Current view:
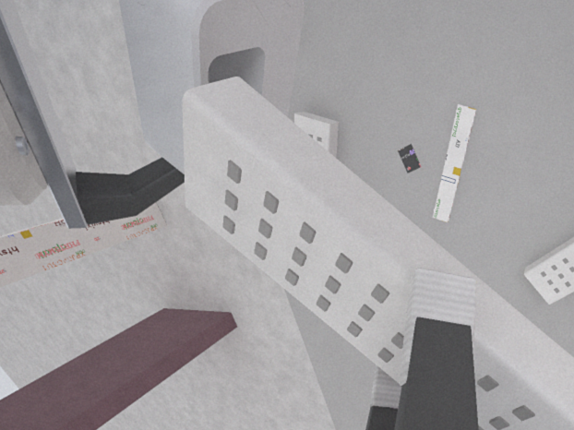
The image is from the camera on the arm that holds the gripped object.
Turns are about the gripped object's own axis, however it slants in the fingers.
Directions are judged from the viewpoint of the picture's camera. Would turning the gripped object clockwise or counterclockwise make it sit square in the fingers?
counterclockwise
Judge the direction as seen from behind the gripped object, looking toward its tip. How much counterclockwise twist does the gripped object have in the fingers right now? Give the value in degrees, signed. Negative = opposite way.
-17
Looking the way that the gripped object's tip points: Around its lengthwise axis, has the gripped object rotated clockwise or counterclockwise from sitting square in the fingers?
clockwise
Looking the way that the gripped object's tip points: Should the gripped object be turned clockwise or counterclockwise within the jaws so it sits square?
counterclockwise
